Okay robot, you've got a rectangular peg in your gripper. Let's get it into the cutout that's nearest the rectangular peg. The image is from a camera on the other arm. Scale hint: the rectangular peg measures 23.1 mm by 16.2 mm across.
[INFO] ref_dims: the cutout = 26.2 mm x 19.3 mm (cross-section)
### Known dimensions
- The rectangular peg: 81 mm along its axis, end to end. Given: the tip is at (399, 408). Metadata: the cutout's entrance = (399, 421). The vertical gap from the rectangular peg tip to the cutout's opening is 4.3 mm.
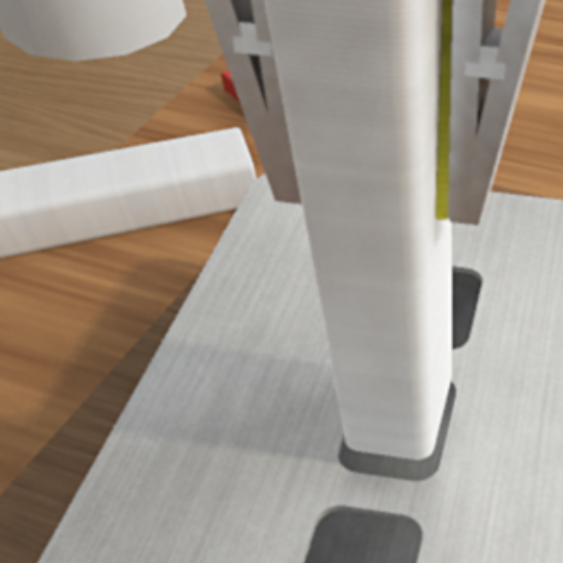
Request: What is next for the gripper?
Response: It's lined up and straight, so slide it straight in.
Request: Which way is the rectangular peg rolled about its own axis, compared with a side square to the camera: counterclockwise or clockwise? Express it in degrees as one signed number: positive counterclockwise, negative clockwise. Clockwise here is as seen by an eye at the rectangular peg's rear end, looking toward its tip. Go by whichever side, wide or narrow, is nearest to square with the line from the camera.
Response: -16
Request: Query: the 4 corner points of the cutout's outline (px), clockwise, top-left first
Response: (366, 365), (460, 378), (435, 484), (332, 469)
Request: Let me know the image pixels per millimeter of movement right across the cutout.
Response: 5.2
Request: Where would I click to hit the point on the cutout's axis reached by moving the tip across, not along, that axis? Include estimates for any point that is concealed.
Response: (397, 407)
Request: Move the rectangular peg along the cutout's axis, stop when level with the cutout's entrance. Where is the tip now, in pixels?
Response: (401, 422)
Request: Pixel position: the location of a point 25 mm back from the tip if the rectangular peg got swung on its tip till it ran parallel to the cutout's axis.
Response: (391, 308)
